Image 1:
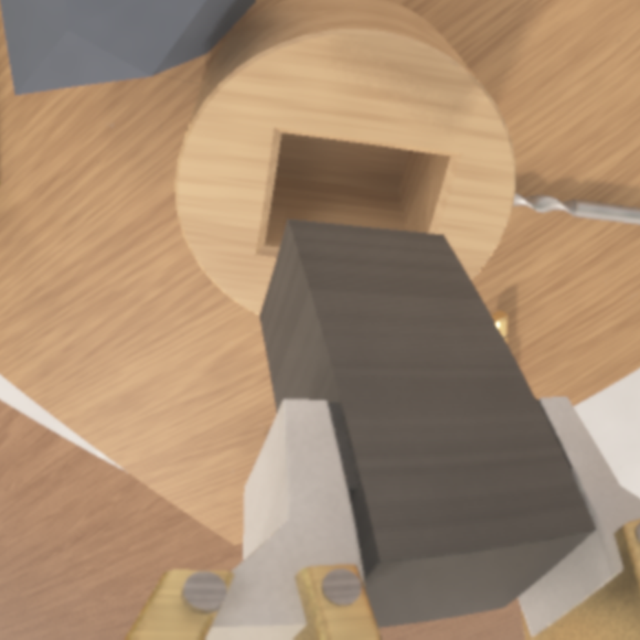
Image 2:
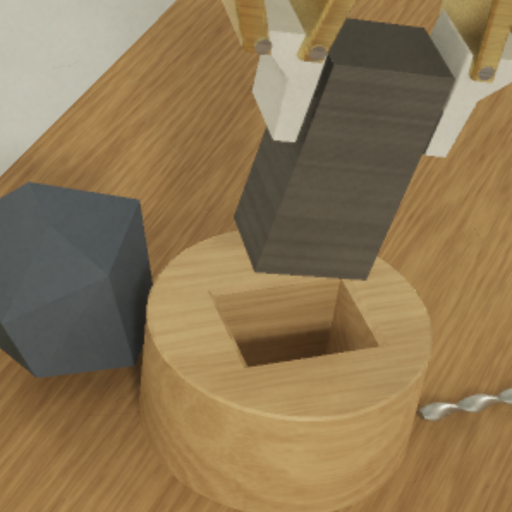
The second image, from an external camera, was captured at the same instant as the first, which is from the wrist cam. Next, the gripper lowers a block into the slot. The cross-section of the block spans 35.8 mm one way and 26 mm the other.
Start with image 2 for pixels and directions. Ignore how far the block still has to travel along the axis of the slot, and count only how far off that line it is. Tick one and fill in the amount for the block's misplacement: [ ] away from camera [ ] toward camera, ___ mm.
Toward camera, 2 mm
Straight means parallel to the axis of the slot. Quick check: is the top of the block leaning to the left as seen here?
No.
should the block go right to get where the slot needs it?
yes
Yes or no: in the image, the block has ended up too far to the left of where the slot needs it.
Yes
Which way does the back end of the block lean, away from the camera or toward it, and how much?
Away from the camera, 4 degrees.
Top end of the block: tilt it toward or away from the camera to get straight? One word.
toward
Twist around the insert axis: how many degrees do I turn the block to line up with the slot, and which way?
5°, counterclockwise
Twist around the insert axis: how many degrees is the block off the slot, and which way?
5°, clockwise
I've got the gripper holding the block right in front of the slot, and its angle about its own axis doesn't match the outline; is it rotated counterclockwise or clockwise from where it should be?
It's rotated 5° clockwise from where it should be.
